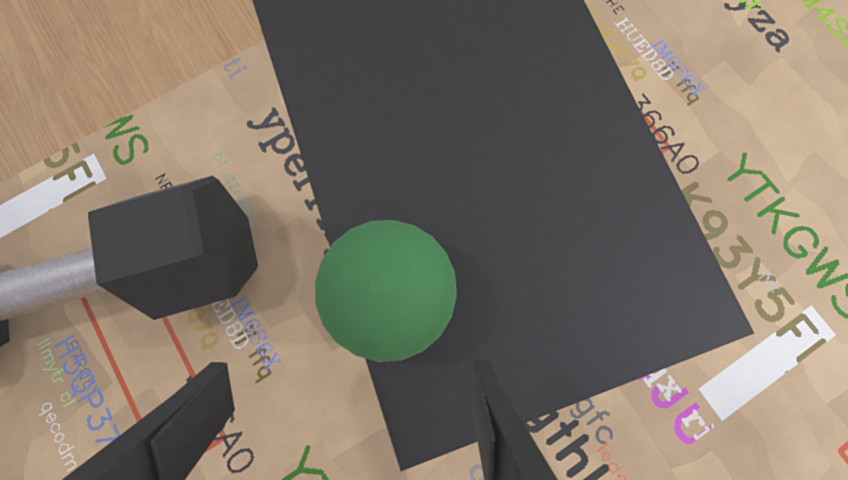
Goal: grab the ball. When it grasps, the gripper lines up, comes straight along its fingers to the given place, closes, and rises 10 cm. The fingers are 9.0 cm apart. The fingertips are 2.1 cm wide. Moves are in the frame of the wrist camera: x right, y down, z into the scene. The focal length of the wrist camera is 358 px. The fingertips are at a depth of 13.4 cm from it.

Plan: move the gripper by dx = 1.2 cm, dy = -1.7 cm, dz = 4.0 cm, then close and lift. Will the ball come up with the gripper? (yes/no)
yes

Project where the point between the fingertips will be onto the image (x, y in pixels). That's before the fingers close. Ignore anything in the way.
(393, 316)

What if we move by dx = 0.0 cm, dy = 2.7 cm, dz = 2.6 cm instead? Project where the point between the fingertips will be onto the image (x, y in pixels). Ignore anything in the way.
(363, 423)

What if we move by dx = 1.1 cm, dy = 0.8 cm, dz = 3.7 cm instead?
(390, 371)

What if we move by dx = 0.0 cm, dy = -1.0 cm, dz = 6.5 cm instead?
(375, 321)

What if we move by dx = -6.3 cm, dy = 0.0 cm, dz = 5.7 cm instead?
(254, 342)

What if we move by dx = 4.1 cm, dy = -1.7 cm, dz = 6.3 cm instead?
(449, 307)

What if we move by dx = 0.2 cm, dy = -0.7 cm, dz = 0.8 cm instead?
(362, 360)

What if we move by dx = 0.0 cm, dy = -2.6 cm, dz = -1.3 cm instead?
(343, 324)

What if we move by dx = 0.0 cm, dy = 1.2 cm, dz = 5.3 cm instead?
(372, 368)
